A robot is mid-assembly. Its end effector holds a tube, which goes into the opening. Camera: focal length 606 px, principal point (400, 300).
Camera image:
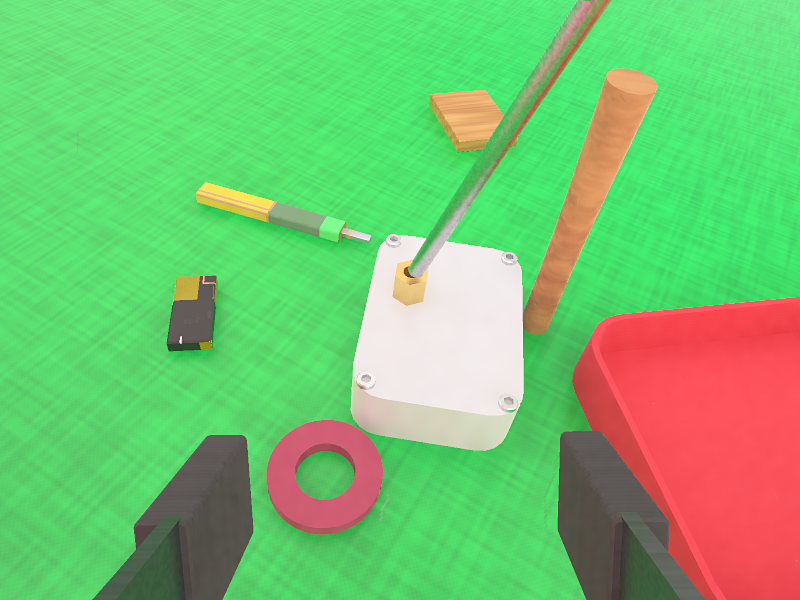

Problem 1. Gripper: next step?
Tilt the tube's tail end 14 degrees left and 11 degrees farther from the camera, pivoting on its bottom. Shift the tube 1 mm left and 2 mm farther from the camera. Then slide it straight in.

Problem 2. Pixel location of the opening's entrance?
(411, 271)

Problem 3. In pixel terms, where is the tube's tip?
(415, 270)

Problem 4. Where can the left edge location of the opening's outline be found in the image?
(403, 270)

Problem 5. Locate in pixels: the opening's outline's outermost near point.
(410, 278)

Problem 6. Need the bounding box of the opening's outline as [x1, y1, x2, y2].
[403, 265, 420, 278]

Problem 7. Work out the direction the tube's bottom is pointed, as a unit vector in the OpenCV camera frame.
[-0.31, 0.46, 0.83]

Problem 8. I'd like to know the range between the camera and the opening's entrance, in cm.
22.3 cm

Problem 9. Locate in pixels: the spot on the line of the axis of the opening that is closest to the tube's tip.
(412, 265)

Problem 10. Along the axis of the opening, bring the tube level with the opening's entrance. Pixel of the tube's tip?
(414, 277)
